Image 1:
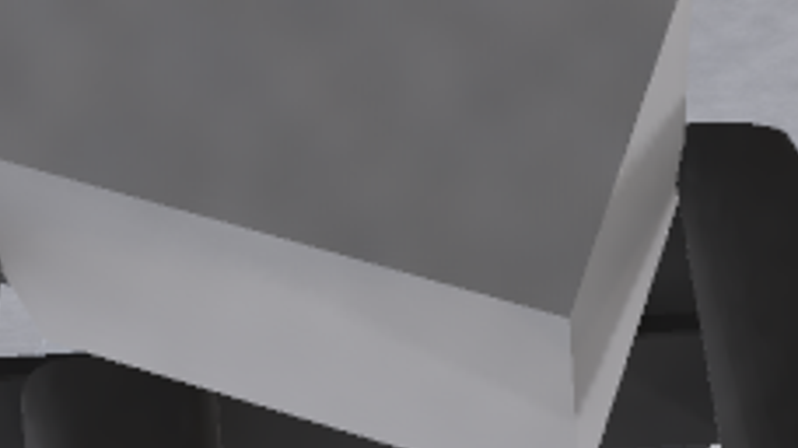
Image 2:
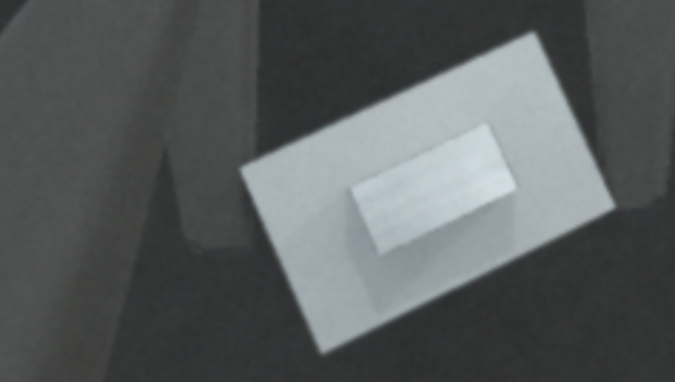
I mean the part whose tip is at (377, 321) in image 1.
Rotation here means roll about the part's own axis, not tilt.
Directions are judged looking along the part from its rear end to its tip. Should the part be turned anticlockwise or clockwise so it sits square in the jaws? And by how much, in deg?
20° anticlockwise

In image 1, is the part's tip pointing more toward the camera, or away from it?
away
